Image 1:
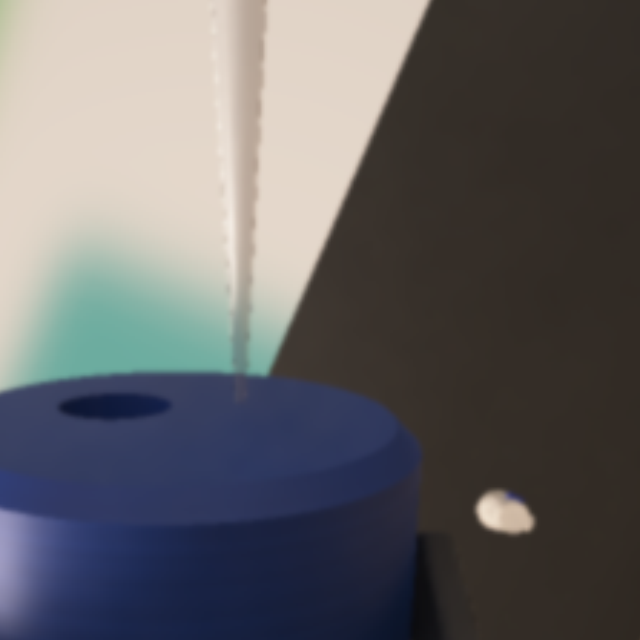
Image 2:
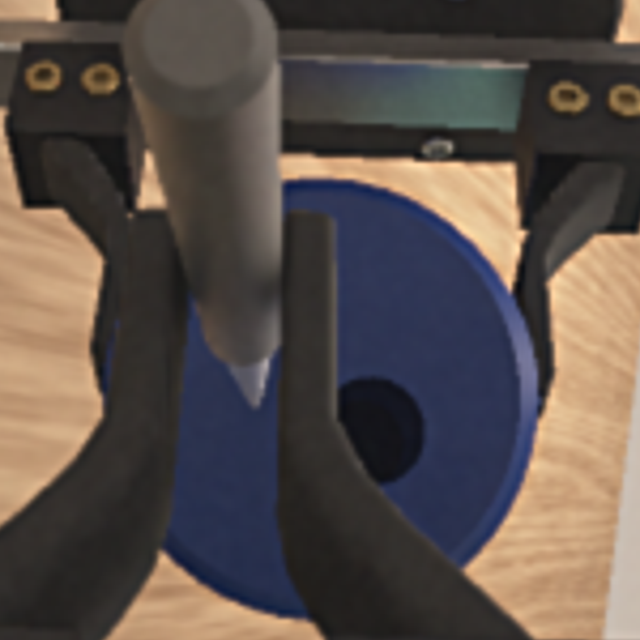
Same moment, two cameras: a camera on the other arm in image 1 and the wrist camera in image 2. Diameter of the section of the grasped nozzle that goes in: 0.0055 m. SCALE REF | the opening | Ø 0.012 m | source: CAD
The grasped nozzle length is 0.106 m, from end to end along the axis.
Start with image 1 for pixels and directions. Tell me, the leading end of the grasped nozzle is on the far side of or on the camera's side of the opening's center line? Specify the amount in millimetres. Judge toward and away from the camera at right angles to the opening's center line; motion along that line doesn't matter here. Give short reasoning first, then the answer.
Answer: Tip at (240, 401), opening at (115, 405)
Gap along the axis ≈ 1.0 mm
Pushed straight in, it lands at (240, 410)
Its miss has a component of 6.2 px towards the camera
Scale that way ≈ 2.26 px/mm
Offset = 6.2 / 2.26 = 2.7 mm
Answer: Camera's side, 2.7 mm
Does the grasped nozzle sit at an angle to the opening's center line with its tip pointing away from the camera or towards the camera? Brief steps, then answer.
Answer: If it were straight, the grasped nozzle would be seen about 77° from end-on
It's seen about 72° from end-on
Its back end leans 77 - 72 = 5° towards the camera, so its tip points away from the camera
Answer: Away
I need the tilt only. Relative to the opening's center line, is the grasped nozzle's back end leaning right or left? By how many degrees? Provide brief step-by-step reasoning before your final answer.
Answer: Tip at (240, 401)
30 mm back along its center line: (239, 92)
If it were straight, that would be at (243, 93)
The difference has a component of 6.0 px left
At about 10.66 px/mm, that's 6.0 / 10.66 = 0.6 mm
Its back end leans asin(0.6 / 30) = 1° that way, so its tip points right
Answer: Left, 1°
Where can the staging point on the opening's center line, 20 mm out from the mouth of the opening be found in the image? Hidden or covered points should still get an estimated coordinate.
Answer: (109, 211)
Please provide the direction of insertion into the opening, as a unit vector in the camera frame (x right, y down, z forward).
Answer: [0.00, 0.96, 0.27]
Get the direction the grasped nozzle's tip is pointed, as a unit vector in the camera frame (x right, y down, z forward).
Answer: [0.02, 0.94, 0.35]
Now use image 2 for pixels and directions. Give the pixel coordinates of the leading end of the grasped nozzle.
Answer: (255, 403)
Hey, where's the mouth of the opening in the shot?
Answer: (371, 430)
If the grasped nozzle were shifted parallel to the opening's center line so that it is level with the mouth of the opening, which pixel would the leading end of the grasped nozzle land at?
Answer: (255, 404)
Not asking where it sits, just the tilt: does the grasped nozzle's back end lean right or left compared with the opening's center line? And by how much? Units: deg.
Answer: Right, 1°
